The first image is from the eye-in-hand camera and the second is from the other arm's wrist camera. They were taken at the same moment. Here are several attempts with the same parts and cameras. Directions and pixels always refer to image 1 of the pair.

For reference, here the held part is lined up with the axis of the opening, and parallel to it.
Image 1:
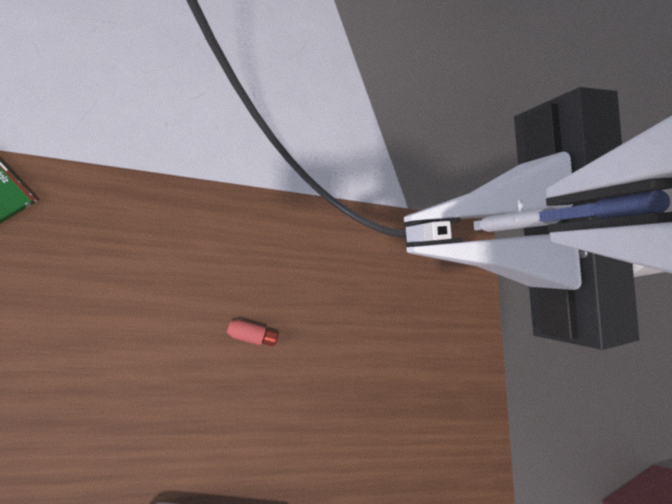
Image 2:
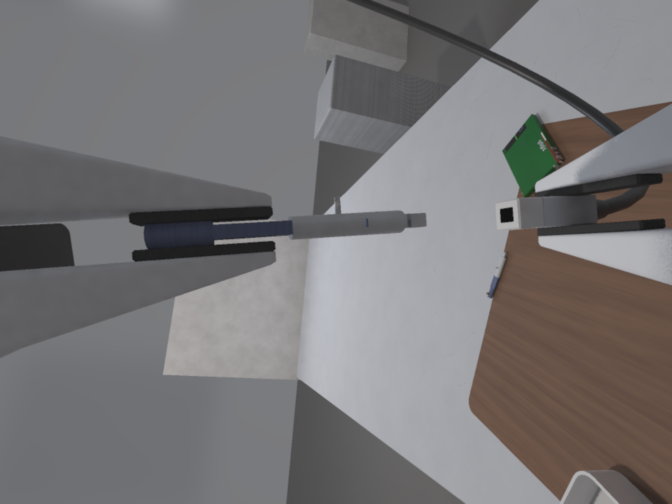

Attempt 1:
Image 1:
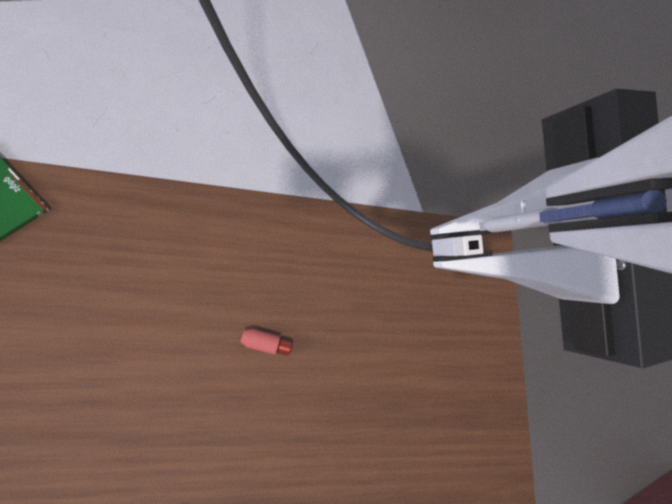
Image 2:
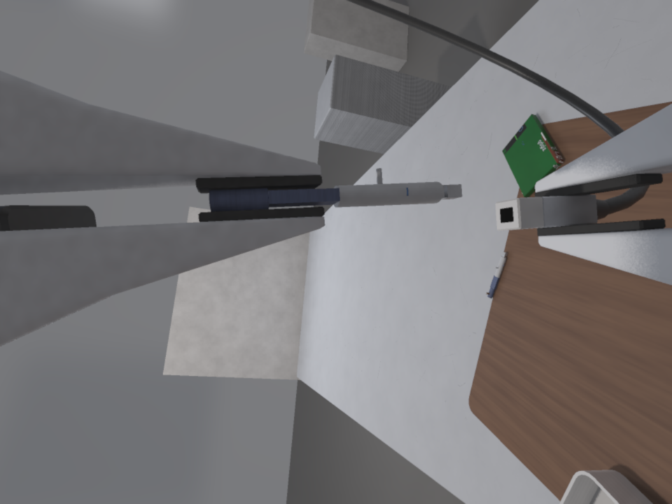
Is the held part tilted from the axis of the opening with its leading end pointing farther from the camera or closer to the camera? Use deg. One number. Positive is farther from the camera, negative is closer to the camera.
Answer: 2.5

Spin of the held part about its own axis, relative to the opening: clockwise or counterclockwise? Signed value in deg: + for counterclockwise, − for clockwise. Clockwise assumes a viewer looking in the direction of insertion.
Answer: -0.4

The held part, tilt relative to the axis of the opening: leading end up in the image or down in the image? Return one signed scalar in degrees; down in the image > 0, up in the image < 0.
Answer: 0.3
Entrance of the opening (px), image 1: [473, 245]

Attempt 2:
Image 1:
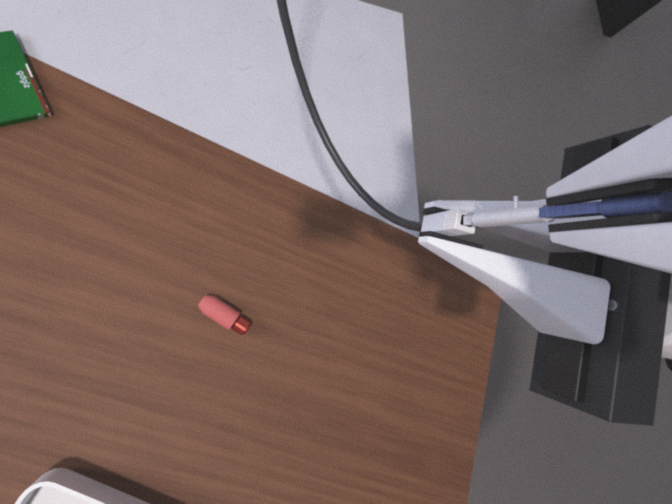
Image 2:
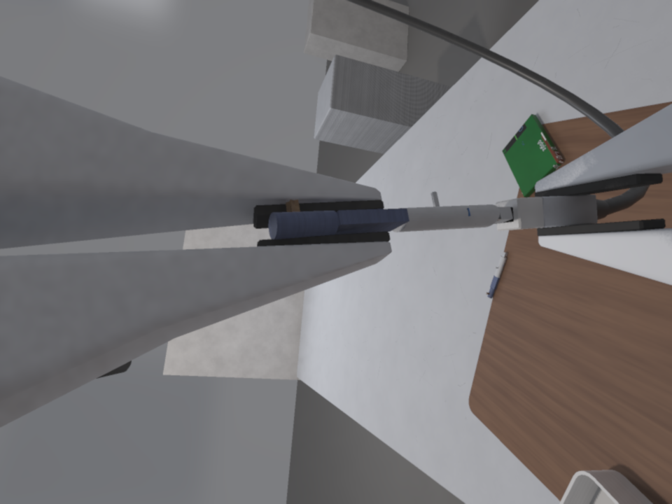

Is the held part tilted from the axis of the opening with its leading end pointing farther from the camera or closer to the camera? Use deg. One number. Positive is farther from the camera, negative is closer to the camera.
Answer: -7.5

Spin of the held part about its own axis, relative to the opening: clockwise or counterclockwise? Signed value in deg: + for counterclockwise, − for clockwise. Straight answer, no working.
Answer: 11.9

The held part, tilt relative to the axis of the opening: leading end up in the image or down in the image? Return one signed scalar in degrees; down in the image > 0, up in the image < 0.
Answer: -2.7
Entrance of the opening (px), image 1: [466, 221]

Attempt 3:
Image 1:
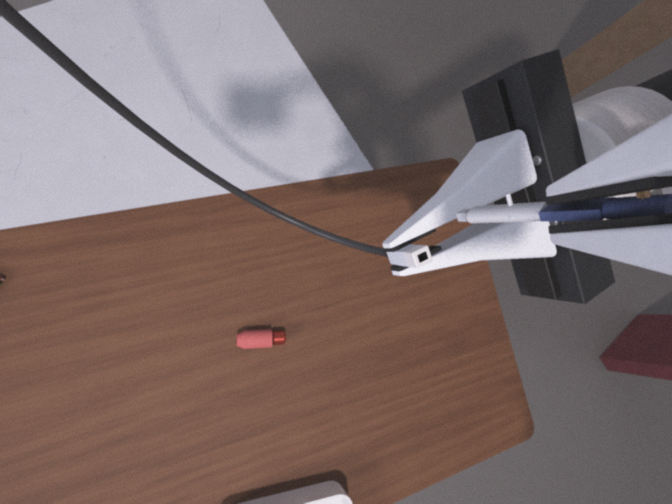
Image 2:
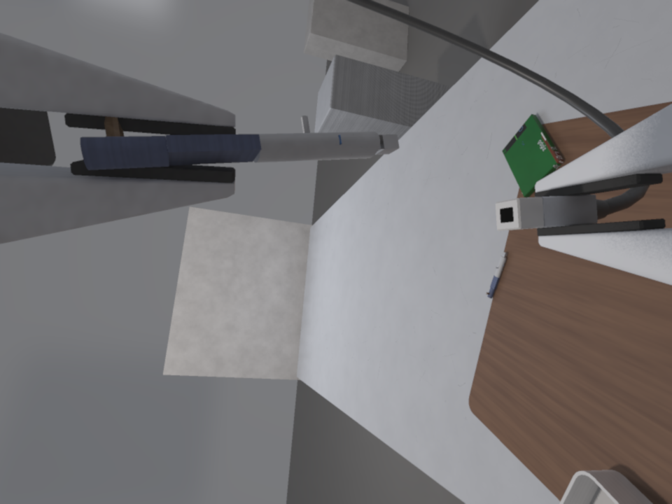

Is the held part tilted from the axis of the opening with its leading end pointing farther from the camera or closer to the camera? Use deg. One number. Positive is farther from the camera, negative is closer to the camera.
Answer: -9.8

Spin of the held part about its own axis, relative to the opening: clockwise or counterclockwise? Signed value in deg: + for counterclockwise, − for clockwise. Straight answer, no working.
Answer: 2.9

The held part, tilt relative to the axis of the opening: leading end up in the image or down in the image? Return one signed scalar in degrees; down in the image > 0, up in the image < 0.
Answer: 0.2
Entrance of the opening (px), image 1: [422, 256]
